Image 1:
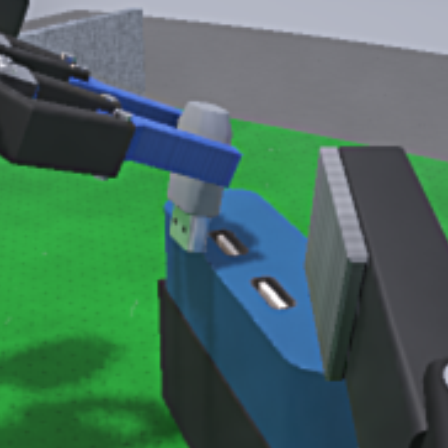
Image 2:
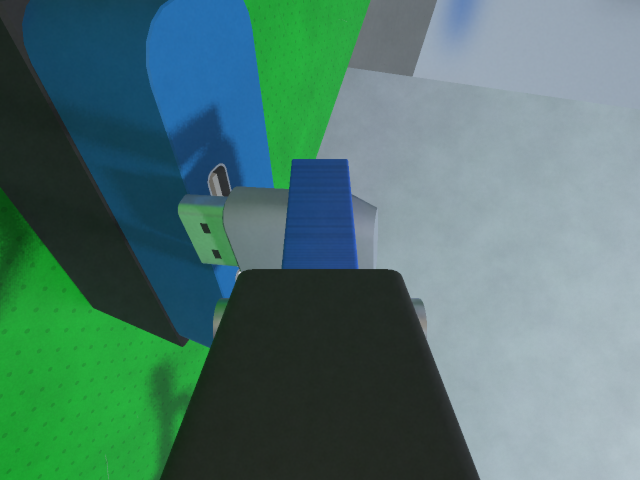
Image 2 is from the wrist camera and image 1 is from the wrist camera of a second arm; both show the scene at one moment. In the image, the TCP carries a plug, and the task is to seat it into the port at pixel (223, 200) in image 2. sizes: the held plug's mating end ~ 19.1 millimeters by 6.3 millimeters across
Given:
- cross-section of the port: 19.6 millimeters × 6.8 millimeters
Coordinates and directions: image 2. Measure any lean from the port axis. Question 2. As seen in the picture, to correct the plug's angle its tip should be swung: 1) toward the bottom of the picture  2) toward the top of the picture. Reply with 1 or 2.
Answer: 2
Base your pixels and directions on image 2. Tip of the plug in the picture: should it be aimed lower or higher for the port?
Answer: higher
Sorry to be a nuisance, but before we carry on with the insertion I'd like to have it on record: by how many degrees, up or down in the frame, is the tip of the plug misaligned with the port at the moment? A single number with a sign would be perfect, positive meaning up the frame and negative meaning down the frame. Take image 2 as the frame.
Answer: -12°
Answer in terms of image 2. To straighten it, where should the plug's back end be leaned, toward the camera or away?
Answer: It should be leaned toward the camera.
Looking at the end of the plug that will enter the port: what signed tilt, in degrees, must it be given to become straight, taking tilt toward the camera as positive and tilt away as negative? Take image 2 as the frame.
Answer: -5°
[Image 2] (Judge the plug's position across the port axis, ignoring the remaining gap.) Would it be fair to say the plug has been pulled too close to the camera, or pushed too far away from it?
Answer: pulled
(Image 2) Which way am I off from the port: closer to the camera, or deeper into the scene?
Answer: Closer to the camera.
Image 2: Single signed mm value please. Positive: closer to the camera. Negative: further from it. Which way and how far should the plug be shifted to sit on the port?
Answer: -10
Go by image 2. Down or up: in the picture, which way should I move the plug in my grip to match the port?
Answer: up
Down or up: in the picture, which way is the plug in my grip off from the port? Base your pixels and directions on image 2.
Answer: down
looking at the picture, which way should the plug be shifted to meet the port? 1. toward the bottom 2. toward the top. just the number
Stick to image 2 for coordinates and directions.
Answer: 2
